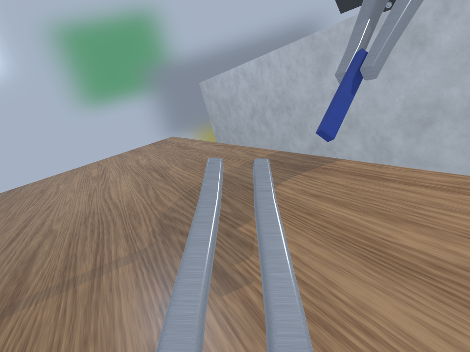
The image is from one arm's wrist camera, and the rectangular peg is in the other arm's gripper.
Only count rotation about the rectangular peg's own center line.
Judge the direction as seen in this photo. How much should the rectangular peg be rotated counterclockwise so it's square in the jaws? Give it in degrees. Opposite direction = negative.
-26
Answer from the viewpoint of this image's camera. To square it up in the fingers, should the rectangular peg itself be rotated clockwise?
Yes
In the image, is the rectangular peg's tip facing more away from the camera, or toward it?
Toward
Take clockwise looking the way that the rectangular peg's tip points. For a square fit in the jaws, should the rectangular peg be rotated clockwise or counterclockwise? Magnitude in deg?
Counterclockwise, 26°
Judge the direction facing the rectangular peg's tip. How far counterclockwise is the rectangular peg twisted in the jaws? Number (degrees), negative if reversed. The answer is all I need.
26
